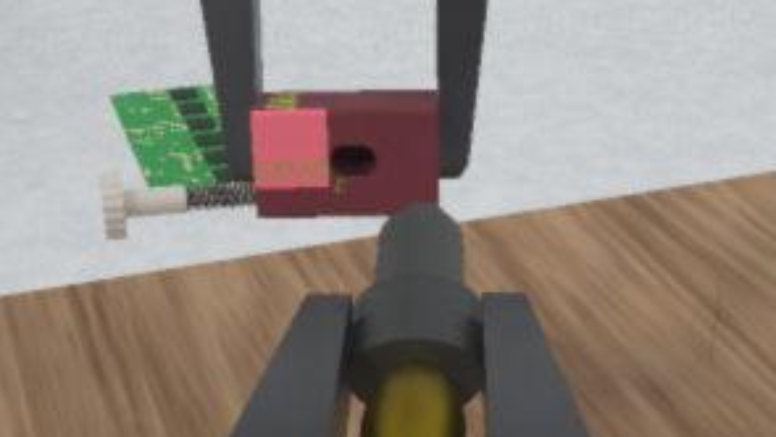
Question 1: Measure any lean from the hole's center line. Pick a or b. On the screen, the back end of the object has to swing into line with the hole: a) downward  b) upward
b

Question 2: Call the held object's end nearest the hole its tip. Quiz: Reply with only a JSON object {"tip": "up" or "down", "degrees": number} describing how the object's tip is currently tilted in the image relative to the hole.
{"tip": "up", "degrees": 7}

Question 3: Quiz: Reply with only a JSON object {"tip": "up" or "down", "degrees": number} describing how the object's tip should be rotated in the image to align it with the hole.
{"tip": "down", "degrees": 7}

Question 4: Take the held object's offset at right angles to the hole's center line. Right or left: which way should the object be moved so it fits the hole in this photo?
left

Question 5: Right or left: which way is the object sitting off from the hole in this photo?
right

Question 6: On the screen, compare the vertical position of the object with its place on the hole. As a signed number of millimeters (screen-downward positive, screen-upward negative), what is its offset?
+1.7 mm
